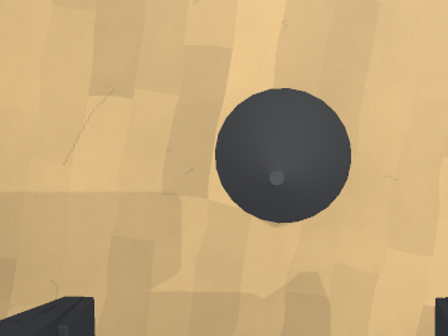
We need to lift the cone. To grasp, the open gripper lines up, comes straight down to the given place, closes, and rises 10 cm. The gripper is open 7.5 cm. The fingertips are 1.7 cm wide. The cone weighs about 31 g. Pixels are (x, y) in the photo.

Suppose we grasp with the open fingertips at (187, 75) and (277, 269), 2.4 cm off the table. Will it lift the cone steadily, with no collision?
No.
